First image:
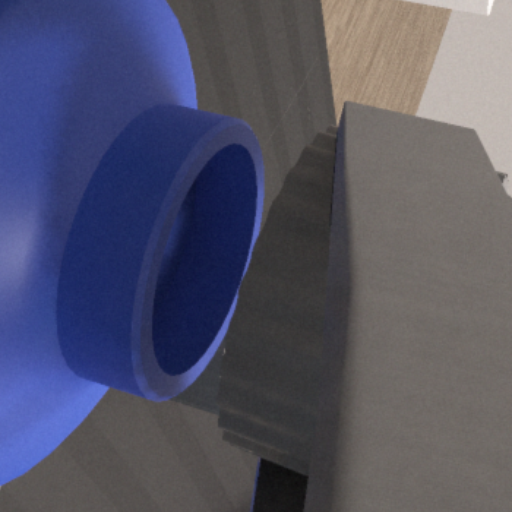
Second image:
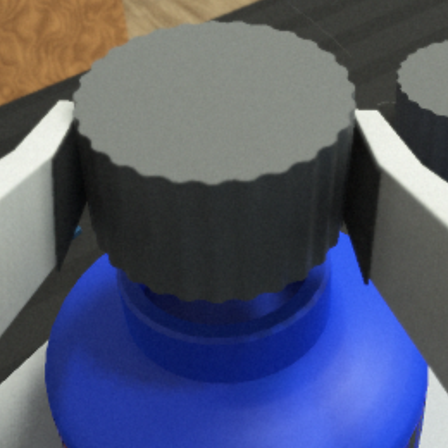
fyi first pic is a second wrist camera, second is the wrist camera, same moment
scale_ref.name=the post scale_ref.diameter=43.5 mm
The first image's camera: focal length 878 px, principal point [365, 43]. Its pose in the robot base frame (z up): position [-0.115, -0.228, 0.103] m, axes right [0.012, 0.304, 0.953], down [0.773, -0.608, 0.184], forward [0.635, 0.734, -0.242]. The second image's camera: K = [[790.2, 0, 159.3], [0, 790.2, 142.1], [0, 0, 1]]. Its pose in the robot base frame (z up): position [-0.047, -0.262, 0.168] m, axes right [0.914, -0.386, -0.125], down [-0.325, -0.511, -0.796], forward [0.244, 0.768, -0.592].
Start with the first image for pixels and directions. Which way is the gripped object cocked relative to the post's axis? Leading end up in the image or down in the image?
Up

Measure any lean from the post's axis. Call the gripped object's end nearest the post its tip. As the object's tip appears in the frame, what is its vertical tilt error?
Tip tilted up

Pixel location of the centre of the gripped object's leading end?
[292, 279]

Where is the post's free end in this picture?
[210, 256]

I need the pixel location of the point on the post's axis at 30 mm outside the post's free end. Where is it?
[397, 306]

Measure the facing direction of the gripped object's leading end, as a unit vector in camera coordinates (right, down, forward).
[-0.94, -0.24, 0.25]

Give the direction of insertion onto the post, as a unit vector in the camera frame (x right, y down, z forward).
[-0.95, -0.18, 0.24]

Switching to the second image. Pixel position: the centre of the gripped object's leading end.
[215, 205]

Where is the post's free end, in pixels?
[221, 255]

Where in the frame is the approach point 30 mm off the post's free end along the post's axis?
[208, 137]

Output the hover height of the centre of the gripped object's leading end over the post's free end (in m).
0.014

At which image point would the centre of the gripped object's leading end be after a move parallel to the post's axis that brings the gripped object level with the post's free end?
[221, 256]

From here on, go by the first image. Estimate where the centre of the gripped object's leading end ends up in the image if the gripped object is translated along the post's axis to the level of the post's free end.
[210, 257]
